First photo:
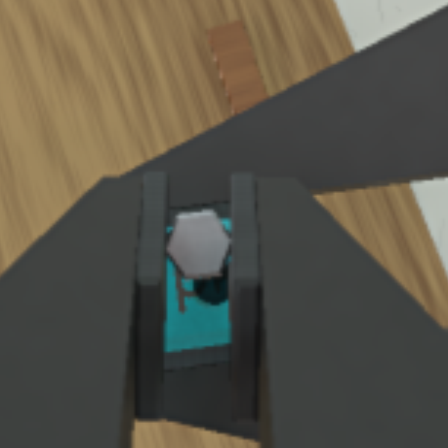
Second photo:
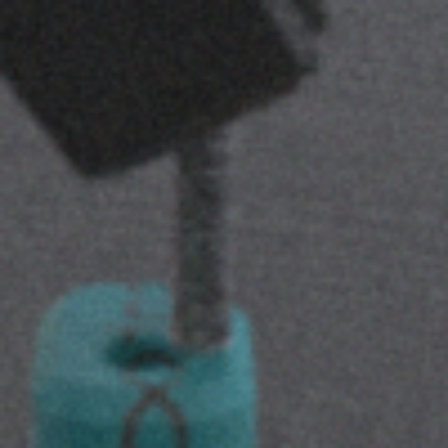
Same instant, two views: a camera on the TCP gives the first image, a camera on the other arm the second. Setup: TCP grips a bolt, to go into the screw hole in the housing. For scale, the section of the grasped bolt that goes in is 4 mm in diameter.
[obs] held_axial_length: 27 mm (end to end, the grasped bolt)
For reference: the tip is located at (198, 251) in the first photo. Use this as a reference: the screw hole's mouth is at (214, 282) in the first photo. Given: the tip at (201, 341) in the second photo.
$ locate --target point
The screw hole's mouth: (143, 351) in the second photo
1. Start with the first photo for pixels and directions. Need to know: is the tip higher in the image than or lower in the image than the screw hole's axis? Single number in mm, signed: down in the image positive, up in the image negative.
-3.4
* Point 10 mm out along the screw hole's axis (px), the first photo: (215, 281)
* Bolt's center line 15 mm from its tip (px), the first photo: (198, 248)
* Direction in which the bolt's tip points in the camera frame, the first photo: [0.00, 0.28, 0.96]
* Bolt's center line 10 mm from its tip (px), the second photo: (202, 186)
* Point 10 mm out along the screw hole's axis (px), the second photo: (143, 196)
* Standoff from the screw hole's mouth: 0.2 mm
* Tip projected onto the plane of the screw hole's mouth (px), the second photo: (201, 343)
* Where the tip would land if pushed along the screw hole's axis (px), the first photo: (198, 251)
